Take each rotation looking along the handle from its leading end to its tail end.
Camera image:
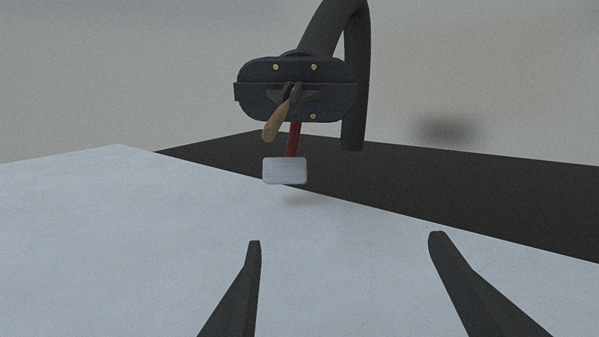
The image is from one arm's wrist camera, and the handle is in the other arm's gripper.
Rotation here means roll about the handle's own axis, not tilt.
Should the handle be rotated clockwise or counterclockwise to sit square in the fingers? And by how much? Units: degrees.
19° counterclockwise
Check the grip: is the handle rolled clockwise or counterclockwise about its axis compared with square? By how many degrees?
19° clockwise
